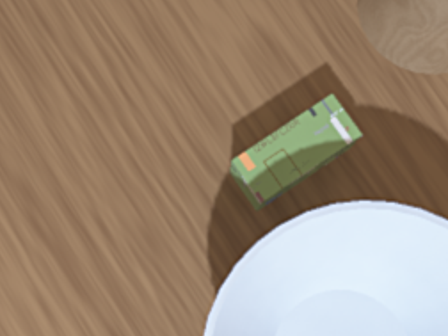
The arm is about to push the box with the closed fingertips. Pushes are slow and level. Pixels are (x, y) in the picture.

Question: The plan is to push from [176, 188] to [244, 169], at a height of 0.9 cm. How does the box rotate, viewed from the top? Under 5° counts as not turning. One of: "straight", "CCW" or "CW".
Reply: straight

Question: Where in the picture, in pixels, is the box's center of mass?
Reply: [293, 154]

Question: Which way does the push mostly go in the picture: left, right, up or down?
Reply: right
